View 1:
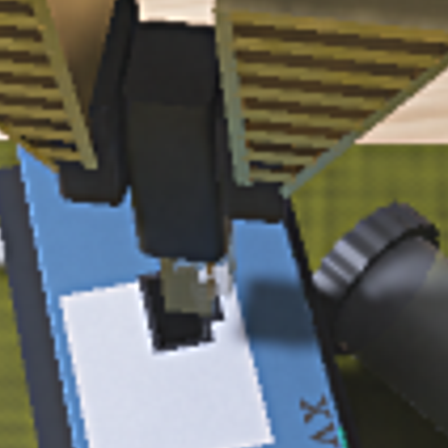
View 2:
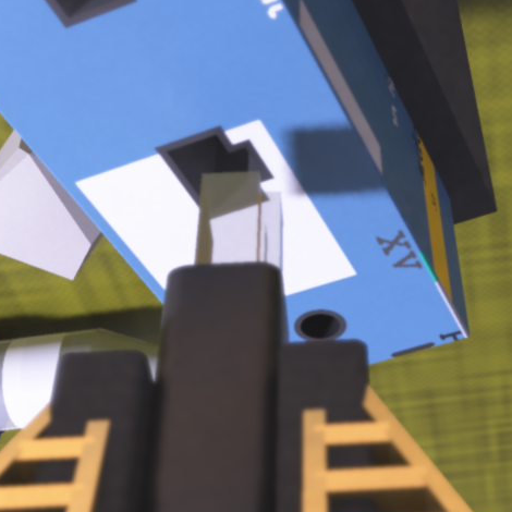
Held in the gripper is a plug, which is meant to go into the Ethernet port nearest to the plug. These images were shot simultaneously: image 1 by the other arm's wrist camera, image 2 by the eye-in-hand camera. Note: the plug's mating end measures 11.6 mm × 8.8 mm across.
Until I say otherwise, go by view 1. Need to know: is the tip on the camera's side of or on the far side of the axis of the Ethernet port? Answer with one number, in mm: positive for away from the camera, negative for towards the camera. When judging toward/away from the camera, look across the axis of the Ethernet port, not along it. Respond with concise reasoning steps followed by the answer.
View 1: tip at (195, 279), Ethernet port at (175, 308)
View 2: tip at (235, 206), Ethernet port at (213, 174)
Let g be the gap along the axis, d the offset away from view 1's camera, and s the offset to the right in view 1
s ≈ 3.3 mm
In view 1 it looks 3.8 mm out along the axis: 0.54 g + 0.84 d - 0.01 s = 3.8
In view 2 it looks 3.5 mm out along the axis: 0.69 g - 0.65 d - 0.3 s = 3.5
Solving: g = 6.7 mm, d = 0.2 mm
=> 0.2

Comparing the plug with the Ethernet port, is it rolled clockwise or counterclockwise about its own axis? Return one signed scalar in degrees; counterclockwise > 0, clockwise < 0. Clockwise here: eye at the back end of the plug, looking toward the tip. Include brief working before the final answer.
Across its tip, its midline runs from (165, 276) to (225, 282)
Matched to the Ethernet port, that would run from (165, 285) to (225, 273)
So it's rolled about 21° clockwise
=> -21

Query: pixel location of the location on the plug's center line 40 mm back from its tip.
(177, 98)

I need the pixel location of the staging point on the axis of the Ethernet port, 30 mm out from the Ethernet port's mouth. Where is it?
(160, 184)

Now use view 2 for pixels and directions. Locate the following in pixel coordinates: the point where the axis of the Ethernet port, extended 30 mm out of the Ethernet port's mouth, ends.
(197, 374)

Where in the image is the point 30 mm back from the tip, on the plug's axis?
(223, 423)

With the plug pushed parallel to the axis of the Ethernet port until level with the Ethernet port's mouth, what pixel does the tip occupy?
(238, 167)

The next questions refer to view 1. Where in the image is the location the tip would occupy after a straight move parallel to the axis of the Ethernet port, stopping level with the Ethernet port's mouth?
(197, 304)

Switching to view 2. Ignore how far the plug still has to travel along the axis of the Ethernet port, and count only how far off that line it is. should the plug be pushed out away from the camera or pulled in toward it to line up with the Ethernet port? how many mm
pushed out away from the camera, 1.5 mm

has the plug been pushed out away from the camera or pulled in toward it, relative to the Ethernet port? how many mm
pulled in toward the camera, 1.5 mm

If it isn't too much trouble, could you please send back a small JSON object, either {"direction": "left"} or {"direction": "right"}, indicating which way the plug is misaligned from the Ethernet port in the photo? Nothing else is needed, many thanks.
{"direction": "right"}

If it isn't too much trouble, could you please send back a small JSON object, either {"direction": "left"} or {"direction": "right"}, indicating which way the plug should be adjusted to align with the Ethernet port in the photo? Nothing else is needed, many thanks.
{"direction": "left"}
